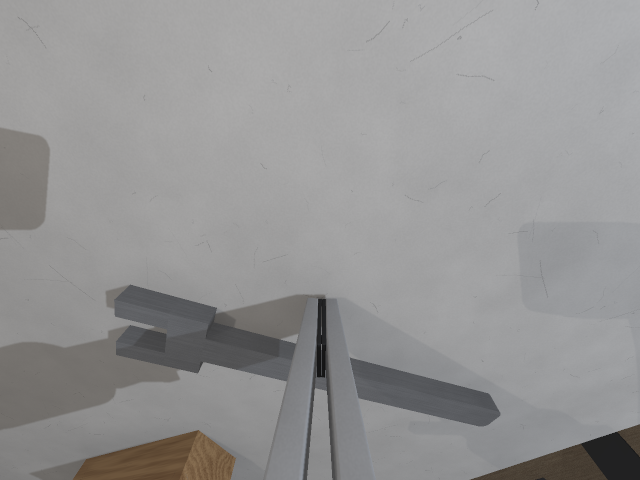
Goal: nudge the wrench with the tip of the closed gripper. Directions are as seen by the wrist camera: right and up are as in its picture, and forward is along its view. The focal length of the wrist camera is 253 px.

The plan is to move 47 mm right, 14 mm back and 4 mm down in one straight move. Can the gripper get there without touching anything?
Yes.

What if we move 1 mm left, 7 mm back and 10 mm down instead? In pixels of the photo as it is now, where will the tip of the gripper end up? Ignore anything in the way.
[320, 340]

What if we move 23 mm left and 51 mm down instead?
[278, 411]
